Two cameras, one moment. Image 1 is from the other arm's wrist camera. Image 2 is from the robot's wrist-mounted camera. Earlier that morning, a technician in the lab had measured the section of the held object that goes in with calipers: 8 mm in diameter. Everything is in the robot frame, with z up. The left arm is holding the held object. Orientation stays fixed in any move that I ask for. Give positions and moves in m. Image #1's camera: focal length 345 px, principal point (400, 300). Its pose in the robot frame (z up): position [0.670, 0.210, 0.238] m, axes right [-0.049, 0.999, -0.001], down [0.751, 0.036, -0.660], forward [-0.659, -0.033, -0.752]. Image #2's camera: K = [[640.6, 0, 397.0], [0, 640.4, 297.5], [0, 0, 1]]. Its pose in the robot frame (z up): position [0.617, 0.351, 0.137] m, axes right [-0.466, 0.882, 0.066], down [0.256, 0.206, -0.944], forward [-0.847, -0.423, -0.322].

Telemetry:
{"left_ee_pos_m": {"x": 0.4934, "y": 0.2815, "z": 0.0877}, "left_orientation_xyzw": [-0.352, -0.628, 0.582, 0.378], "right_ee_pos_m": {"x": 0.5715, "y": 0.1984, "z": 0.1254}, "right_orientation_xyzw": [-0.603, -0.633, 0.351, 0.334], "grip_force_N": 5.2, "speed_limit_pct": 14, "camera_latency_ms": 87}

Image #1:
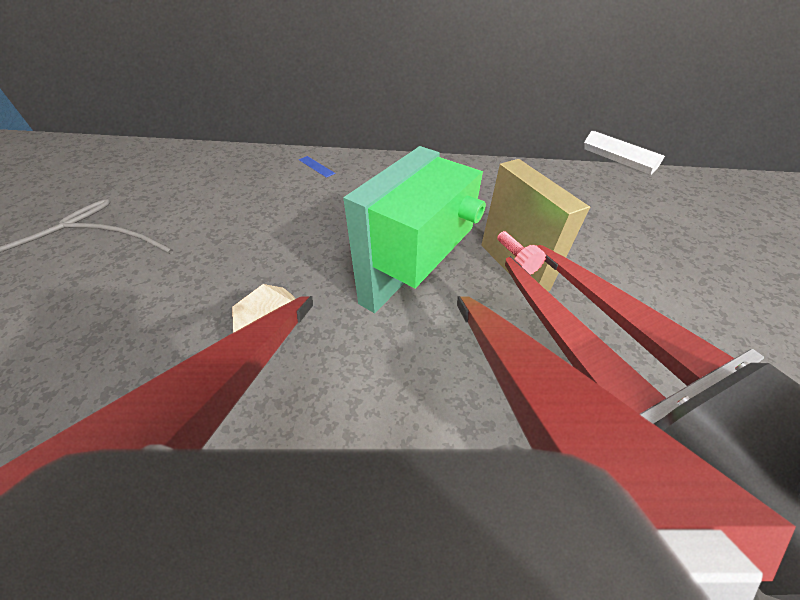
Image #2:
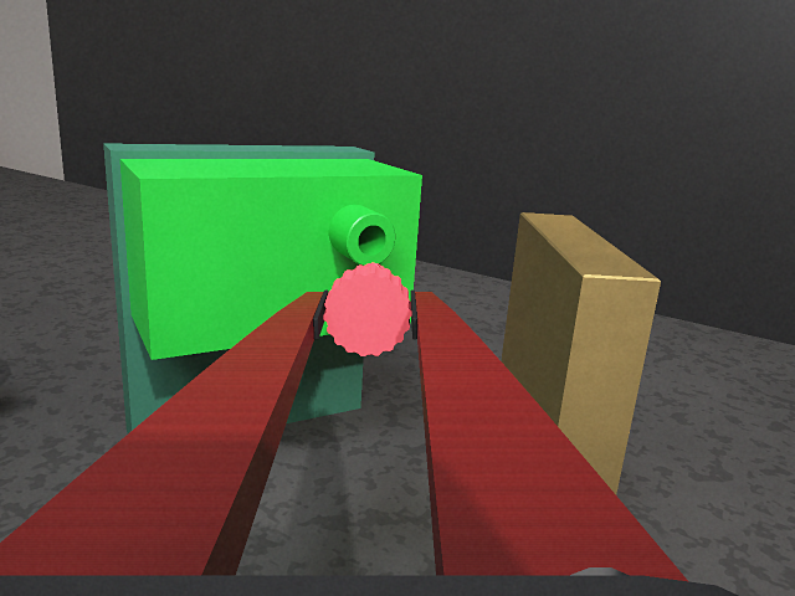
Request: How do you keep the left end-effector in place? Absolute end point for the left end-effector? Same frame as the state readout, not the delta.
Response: {"x": 0.4934, "y": 0.2815, "z": 0.0877}
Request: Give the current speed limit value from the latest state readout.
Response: 14%
